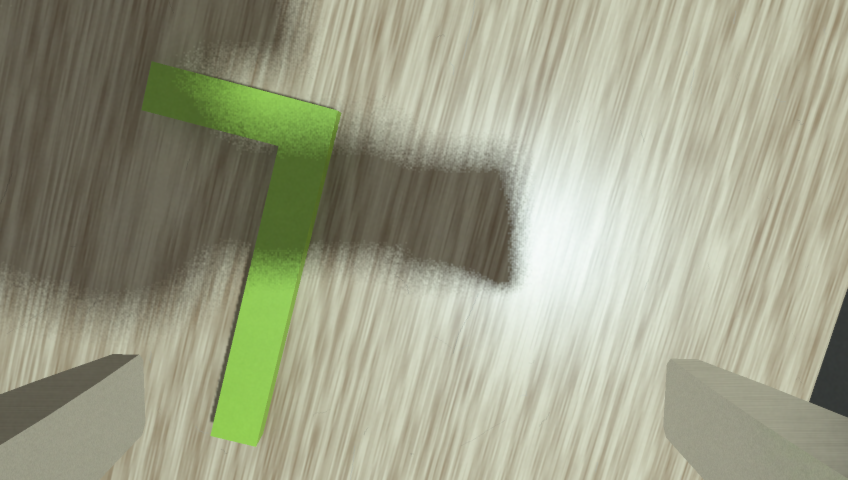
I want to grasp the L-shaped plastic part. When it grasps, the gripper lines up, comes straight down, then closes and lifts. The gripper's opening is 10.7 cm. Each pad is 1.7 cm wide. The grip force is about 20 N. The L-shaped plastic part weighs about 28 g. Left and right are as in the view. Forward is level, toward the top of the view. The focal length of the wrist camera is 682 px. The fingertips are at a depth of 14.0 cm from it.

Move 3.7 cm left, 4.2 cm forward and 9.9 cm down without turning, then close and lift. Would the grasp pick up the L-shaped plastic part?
Yes

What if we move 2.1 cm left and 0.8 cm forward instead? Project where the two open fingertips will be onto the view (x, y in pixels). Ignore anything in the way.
(39, 354) and (566, 358)

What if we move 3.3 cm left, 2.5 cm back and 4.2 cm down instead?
(86, 430) and (483, 432)

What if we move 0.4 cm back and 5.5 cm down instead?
(220, 338) and (593, 341)
